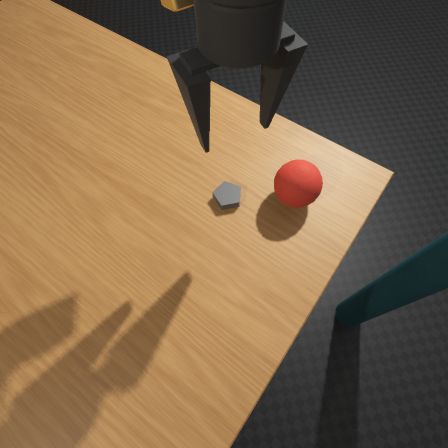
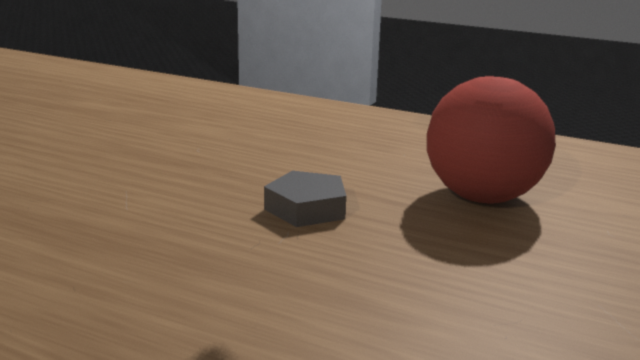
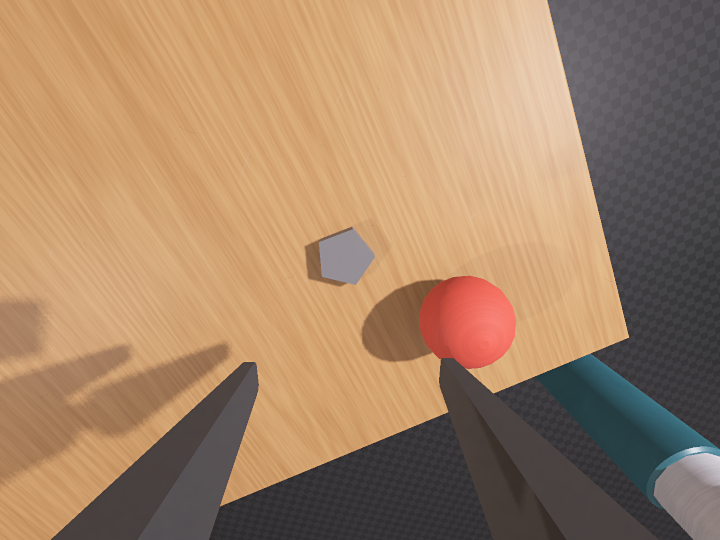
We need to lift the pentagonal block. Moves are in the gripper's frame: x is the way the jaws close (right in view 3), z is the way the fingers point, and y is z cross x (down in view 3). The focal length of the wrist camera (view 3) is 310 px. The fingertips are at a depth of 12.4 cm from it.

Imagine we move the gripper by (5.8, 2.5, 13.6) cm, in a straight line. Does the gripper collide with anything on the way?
Yes.

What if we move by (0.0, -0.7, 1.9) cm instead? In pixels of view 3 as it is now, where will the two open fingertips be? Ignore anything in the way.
(268, 335) and (429, 332)

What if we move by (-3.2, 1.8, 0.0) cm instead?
(182, 414) and (360, 409)
